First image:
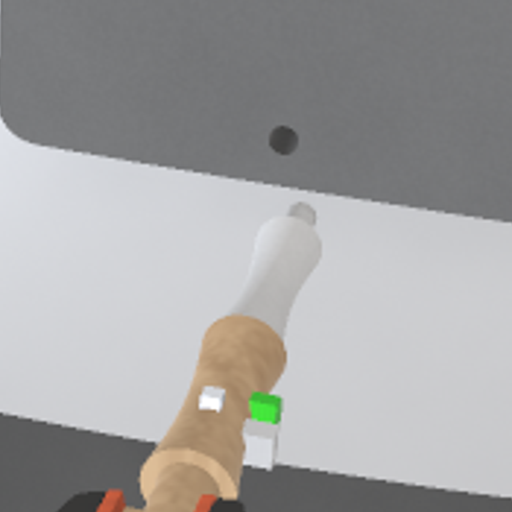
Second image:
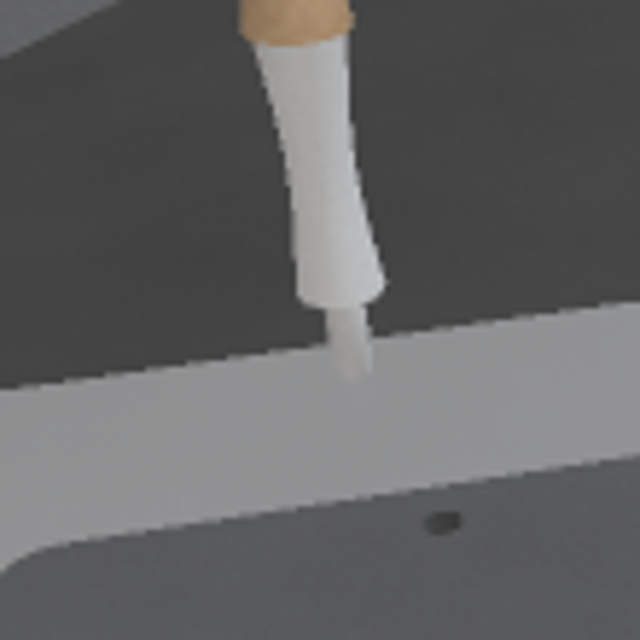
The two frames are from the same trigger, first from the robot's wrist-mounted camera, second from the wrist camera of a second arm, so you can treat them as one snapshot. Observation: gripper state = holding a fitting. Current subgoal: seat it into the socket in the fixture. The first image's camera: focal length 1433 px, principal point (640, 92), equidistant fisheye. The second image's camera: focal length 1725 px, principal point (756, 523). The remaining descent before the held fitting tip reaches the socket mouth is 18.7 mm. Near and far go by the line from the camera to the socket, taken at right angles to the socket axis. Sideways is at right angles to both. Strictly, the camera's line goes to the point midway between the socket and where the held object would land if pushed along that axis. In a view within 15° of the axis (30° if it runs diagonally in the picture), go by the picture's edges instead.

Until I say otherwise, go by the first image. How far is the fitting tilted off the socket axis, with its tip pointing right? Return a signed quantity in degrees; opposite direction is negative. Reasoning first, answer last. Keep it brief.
Tip at (303, 213)
50 mm back along its center line: (213, 427)
If it were straight, that would be at (233, 437)
The difference has a component of 22.4 px left
At about 9.86 px/mm, that's 22.4 / 9.86 = 2.3 mm
Its back end leans asin(2.3 / 50) = 3° that way, so its tip points right
Final answer: 3
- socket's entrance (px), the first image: (283, 140)
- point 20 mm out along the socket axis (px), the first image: (259, 203)
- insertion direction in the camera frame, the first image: [-0.06, -0.38, 0.92]
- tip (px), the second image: (354, 372)
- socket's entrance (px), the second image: (442, 522)
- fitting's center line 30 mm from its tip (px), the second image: (307, 84)
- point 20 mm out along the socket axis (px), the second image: (410, 358)
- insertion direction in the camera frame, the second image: [0.05, 0.82, 0.57]
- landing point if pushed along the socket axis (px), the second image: (387, 524)
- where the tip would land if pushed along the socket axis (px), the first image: (322, 154)
